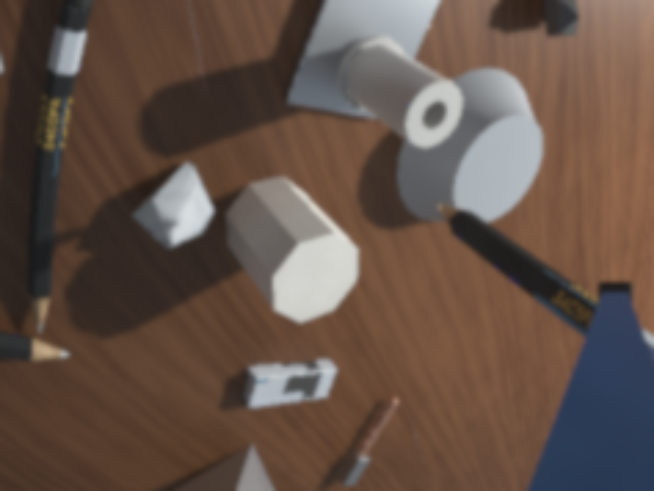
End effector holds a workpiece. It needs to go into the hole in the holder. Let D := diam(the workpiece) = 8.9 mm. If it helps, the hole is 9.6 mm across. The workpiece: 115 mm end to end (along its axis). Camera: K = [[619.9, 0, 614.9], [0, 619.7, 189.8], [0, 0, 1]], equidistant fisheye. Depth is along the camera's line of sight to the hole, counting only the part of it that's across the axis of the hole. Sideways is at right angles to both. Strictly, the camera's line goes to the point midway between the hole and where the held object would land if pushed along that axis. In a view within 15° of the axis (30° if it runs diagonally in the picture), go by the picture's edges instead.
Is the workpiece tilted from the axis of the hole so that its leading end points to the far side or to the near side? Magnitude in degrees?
16° to the far side

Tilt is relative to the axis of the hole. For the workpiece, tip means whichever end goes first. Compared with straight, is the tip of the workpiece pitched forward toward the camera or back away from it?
The tip is pitched back away from the camera.

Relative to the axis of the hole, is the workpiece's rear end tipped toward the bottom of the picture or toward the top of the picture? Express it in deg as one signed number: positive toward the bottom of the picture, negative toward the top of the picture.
-2

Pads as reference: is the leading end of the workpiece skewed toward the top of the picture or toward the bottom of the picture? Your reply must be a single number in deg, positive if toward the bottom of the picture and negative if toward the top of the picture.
0

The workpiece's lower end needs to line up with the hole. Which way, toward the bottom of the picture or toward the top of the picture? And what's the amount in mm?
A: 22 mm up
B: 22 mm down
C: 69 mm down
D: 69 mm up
A

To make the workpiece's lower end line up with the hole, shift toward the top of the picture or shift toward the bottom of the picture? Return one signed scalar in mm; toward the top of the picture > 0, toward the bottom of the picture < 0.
22

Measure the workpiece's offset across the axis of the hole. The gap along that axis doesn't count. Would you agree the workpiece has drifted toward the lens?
No

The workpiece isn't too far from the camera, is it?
Yes, it is.

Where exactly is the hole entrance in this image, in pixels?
x=434, y=115

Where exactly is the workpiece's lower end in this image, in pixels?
x=437, y=203

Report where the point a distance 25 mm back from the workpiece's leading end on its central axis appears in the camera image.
x=478, y=235

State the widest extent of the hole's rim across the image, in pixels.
31

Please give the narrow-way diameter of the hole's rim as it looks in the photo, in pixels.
21

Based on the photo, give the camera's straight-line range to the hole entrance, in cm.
19.6 cm

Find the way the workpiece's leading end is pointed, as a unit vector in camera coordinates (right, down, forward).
[-0.67, -0.33, 0.66]

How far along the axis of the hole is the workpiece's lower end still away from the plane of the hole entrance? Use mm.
13 mm

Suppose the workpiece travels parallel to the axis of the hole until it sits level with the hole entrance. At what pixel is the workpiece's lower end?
x=413, y=184
